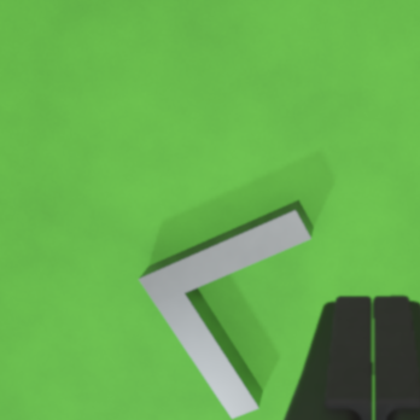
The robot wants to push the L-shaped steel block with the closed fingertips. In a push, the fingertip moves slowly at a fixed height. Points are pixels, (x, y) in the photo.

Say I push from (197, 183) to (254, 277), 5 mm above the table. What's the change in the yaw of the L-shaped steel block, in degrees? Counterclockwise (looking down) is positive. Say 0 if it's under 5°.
-26
